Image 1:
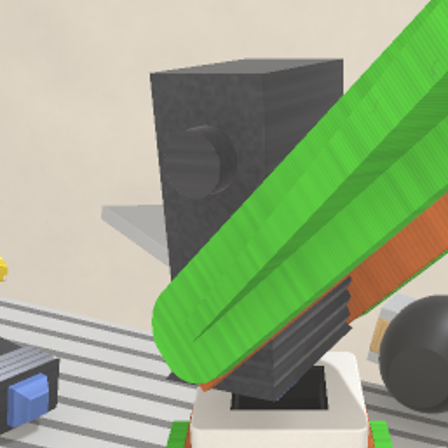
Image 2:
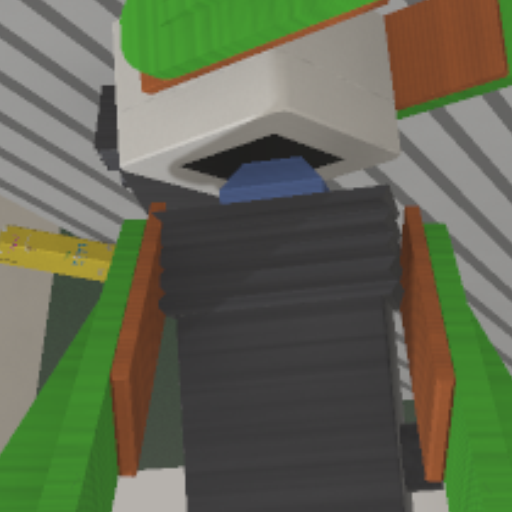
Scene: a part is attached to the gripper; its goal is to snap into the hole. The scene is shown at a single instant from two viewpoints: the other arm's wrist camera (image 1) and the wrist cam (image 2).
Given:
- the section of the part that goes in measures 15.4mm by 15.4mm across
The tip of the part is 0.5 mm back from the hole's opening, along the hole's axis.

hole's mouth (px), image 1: (279, 386)
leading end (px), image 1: (266, 386)
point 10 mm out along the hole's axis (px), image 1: (279, 340)
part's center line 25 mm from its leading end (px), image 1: (261, 260)
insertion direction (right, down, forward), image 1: [0.00, 0.86, 0.51]
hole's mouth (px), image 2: (263, 162)
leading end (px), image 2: (277, 167)
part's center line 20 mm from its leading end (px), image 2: (287, 295)
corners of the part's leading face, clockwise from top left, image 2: (243, 163), (301, 156), (310, 170), (255, 177)
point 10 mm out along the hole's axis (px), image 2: (268, 225)
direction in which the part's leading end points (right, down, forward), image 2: [-0.08, -0.97, 0.22]
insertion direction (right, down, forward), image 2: [-0.09, -0.96, 0.27]
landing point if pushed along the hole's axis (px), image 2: (277, 164)
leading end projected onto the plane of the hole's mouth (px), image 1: (266, 389)
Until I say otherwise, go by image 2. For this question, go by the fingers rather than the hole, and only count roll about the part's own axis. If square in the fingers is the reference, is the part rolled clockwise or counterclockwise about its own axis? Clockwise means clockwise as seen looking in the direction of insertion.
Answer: counterclockwise
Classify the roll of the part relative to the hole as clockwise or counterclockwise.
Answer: clockwise
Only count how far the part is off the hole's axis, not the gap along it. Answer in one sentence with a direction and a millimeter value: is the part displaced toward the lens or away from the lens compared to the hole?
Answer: It is displaced 1 mm away from the lens.
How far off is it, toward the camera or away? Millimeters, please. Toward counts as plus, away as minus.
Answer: -1 mm
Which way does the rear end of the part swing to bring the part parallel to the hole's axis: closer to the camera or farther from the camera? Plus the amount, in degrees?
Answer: 3° closer
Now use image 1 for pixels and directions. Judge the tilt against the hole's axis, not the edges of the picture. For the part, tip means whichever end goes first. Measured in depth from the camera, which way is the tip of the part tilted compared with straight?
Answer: Toward the camera
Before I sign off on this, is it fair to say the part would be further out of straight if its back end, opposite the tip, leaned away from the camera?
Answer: Yes
